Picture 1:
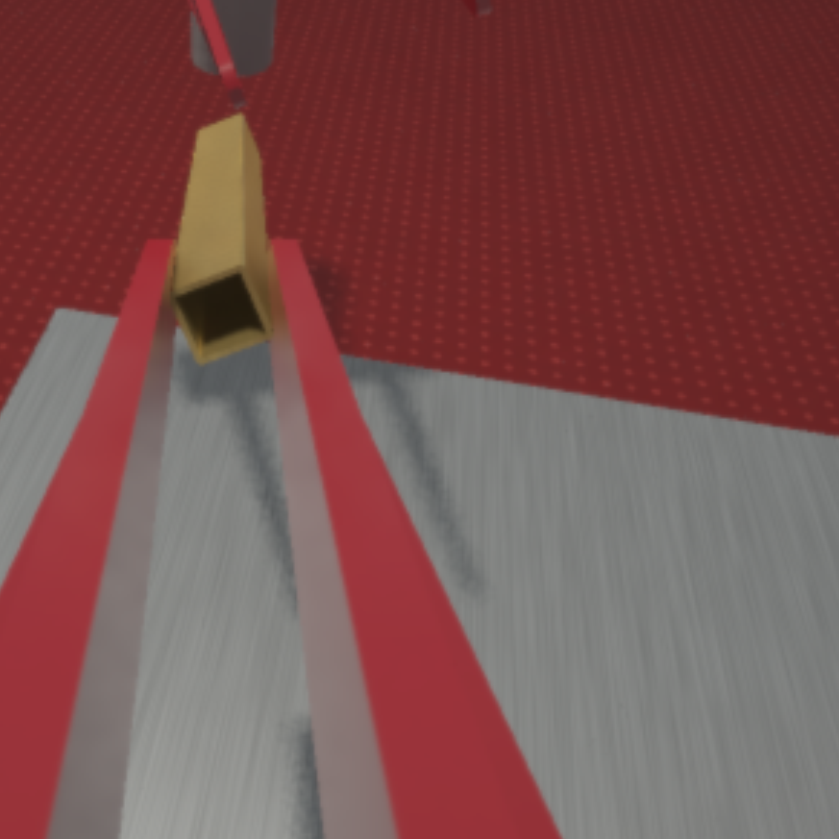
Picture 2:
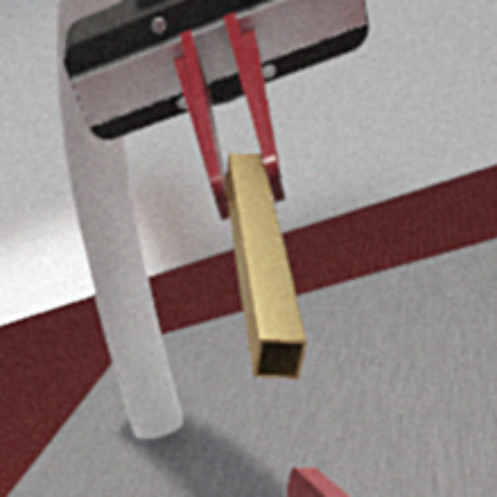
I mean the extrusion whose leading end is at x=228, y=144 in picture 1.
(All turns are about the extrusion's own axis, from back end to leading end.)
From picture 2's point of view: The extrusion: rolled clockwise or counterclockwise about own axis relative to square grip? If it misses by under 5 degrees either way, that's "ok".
Clockwise
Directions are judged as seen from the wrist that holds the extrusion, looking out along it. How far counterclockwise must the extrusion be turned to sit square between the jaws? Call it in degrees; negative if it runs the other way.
-22
